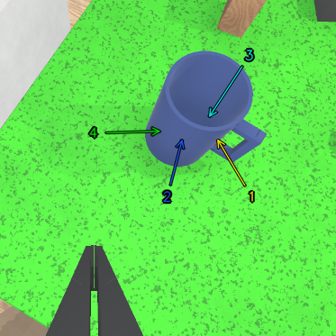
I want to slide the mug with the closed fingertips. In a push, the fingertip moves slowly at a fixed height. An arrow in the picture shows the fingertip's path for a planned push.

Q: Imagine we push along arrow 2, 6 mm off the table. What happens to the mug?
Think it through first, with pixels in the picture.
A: The push goes from [170, 185] to [181, 140].
In the picture, it goes mostly up.
The center of mass is at [192, 123]. Projected to the push's height, it's at [182, 136].
The push's line passes through the center of mass.
Pushing up, through the center of mass, slides it with almost no turn.
Answer: It slides along with almost no turn.
